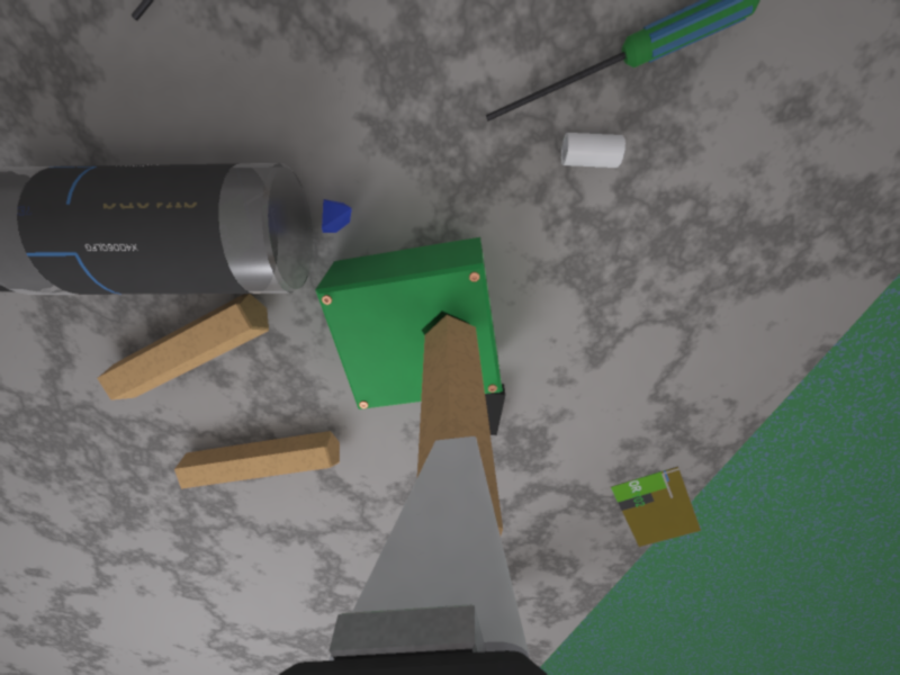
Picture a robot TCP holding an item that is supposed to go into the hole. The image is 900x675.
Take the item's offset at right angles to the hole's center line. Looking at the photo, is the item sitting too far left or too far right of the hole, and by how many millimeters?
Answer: Too far right, 2.6 mm

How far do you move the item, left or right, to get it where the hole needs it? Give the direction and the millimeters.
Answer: 2.6 mm left

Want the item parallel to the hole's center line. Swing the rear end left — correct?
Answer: Yes

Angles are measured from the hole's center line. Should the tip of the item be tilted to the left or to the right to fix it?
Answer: The tip should be tilted to the right.

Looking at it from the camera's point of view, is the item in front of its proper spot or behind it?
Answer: front

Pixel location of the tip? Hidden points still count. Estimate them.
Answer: (451, 337)

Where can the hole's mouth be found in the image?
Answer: (446, 333)

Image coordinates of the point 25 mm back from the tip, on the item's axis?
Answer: (452, 364)

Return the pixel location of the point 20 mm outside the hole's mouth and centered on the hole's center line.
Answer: (445, 353)

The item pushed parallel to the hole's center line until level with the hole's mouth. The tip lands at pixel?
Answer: (451, 328)

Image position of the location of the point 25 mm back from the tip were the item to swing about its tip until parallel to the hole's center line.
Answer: (450, 364)
